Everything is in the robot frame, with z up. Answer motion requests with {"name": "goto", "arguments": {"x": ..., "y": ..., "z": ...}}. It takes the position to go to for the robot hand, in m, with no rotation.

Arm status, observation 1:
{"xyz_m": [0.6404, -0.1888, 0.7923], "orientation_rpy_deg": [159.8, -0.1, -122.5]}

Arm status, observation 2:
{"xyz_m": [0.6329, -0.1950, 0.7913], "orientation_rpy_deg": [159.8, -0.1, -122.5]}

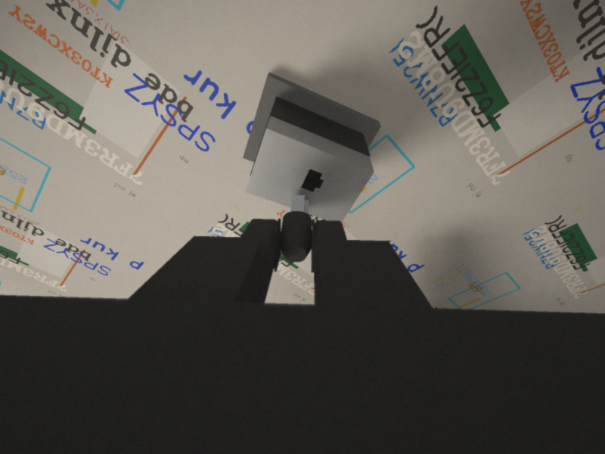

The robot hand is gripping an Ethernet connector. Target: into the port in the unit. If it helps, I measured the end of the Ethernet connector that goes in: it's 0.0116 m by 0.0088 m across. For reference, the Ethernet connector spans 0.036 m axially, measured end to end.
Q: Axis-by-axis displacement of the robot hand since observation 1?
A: [-0.0075, -0.0062, -0.0010]
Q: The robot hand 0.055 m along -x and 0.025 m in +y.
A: {"name": "goto", "arguments": {"x": 0.5779, "y": -0.1700, "z": 0.7913}}
